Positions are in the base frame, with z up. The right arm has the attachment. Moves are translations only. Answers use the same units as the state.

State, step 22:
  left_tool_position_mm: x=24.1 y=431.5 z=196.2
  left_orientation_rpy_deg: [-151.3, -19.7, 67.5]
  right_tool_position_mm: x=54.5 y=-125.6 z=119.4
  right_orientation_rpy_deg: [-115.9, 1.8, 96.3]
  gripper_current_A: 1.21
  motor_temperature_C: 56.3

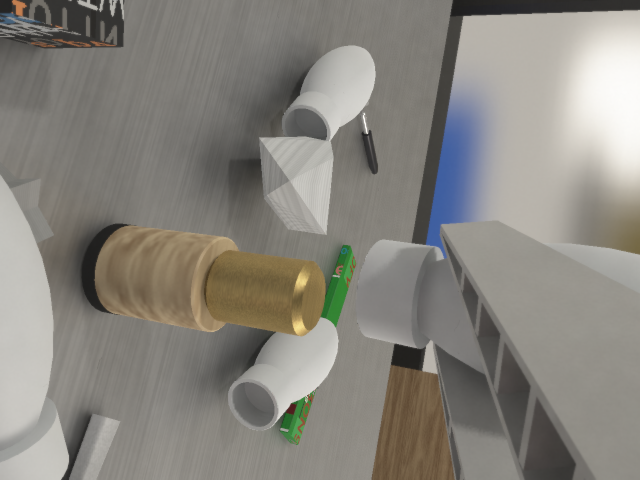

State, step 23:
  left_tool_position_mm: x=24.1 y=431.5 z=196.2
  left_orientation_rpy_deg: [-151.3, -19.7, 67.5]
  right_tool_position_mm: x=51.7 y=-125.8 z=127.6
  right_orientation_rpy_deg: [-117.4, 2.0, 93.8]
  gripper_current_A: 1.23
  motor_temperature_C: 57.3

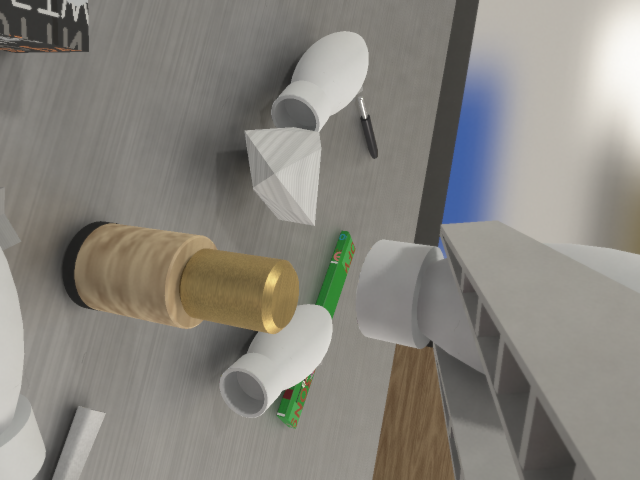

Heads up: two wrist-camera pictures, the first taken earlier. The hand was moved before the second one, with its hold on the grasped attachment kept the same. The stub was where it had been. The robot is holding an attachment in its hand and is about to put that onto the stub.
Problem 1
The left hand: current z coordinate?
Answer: 196.2 mm

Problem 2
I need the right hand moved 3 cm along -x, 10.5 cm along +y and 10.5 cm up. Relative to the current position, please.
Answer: x=-30.0 y=105.0 z=105.0
